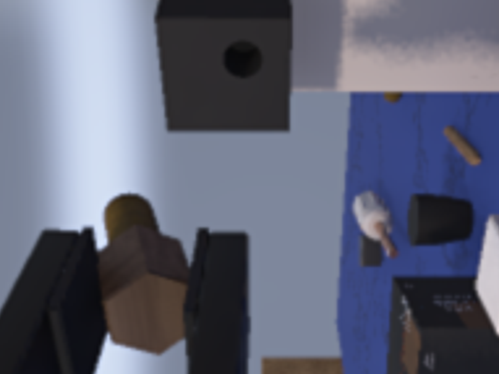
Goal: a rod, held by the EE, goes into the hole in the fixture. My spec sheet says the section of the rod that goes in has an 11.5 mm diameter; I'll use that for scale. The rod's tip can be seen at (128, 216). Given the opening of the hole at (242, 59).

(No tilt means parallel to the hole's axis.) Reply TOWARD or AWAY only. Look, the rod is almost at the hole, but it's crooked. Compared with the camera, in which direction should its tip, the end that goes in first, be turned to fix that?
TOWARD
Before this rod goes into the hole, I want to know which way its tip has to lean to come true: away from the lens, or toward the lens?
Toward the lens
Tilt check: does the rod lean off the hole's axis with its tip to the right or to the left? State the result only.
left
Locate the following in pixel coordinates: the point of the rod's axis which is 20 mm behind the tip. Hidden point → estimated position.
(139, 259)
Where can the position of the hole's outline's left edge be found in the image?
(223, 56)
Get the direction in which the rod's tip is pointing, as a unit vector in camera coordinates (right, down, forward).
[-0.27, -0.53, 0.81]
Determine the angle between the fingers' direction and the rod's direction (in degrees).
16
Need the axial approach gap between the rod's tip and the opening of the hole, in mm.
74.5
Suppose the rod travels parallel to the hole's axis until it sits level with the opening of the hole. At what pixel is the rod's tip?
(162, 58)
